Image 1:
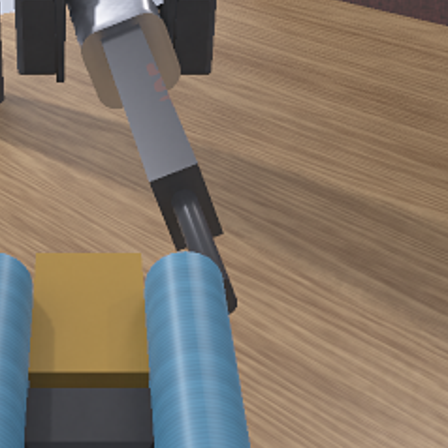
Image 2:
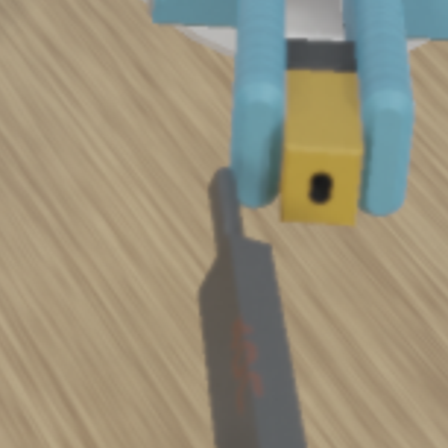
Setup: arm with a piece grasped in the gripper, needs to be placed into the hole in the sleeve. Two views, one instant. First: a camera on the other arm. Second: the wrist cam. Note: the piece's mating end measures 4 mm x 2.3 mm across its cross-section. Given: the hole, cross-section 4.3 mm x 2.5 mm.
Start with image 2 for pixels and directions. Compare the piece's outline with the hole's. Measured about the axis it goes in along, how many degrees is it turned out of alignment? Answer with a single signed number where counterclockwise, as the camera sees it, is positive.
-20 degrees
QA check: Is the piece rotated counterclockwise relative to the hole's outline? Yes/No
No
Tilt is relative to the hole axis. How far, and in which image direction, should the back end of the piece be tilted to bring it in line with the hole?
7° to the left
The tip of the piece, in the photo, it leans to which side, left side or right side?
left
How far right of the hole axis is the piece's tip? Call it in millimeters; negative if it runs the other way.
-10.3
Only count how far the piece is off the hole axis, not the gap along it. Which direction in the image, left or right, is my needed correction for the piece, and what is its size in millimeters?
Right, 10.3 mm
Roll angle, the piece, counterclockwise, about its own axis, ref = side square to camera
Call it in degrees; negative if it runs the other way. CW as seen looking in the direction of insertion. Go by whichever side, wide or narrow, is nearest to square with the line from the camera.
-30
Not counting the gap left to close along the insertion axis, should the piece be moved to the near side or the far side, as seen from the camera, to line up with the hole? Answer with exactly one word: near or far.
far
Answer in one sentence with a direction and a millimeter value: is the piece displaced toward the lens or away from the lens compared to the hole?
It is displaced 0.8 mm toward the lens.
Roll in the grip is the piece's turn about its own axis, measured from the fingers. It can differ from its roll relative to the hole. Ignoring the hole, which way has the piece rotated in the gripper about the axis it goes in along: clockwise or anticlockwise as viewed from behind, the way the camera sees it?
clockwise
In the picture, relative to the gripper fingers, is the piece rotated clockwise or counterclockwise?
It's rotated clockwise.
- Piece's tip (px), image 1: (220, 297)
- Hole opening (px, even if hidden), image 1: (88, 303)
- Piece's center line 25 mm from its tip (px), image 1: (166, 152)
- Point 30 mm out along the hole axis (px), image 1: (88, 131)
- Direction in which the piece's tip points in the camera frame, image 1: [0.12, 0.55, -0.82]
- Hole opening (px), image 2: (320, 188)
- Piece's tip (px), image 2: (221, 181)
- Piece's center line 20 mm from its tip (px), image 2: (239, 307)
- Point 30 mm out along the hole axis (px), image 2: (326, 386)
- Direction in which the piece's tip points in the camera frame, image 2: [-0.07, -0.44, 0.89]
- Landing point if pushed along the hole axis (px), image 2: (221, 179)
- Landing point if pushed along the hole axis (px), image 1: (221, 299)
